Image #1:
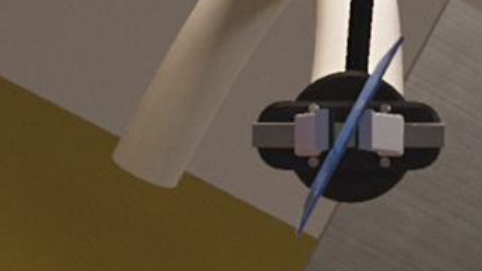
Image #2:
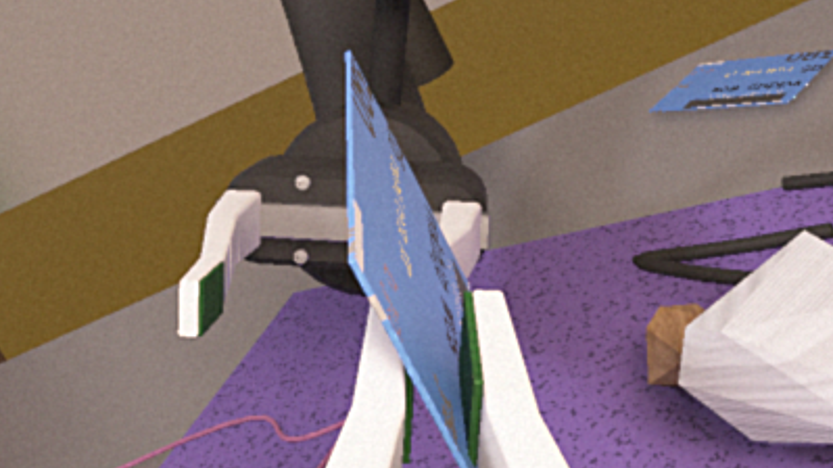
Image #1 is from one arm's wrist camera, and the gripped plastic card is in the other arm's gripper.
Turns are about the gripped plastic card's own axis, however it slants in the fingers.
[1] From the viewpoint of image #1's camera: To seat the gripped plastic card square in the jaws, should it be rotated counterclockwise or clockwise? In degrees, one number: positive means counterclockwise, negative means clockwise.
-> 28

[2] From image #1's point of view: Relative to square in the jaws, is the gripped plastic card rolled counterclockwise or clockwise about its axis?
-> Clockwise

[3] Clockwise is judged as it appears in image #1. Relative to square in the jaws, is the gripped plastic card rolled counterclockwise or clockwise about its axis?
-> Clockwise

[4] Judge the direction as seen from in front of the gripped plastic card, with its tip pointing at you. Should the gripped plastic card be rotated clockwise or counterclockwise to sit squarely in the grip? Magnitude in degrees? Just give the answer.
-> Counterclockwise, 28 degrees
